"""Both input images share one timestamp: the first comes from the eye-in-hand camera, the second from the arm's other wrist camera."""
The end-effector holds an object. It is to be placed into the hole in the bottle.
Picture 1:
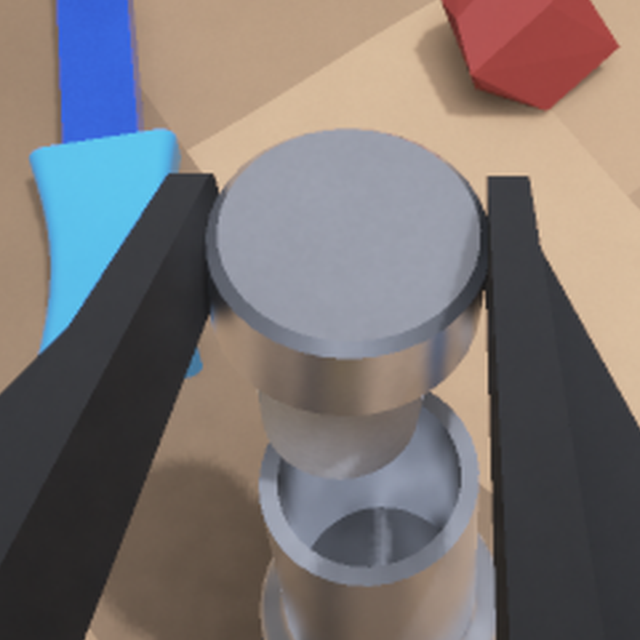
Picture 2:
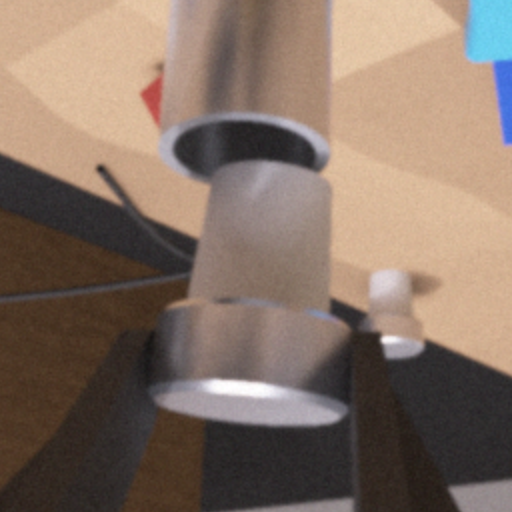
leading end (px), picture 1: x=340, y=406
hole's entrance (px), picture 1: x=369, y=476
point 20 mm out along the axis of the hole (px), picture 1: x=360, y=379
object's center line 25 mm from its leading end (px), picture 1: x=348, y=260
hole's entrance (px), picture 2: x=244, y=154
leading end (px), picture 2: x=272, y=184
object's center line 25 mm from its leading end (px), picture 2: x=251, y=372
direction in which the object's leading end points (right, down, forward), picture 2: [0.08, -0.94, 0.32]
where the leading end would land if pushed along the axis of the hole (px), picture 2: x=272, y=177
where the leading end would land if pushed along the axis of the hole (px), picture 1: x=341, y=411
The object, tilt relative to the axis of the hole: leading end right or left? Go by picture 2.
right
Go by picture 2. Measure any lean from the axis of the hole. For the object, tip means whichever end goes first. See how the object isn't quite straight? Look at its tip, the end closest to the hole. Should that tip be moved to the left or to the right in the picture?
Left
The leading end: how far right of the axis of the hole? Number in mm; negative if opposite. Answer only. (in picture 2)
4
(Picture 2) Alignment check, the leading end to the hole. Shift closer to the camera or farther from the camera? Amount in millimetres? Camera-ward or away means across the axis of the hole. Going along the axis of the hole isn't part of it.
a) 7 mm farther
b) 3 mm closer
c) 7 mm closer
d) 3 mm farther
c
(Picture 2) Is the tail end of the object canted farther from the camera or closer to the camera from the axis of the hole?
farther
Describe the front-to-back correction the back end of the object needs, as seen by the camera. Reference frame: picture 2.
Leaning toward the camera
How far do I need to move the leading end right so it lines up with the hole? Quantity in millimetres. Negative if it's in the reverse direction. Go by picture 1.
2
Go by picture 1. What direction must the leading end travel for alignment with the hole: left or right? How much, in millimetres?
right, 2 mm
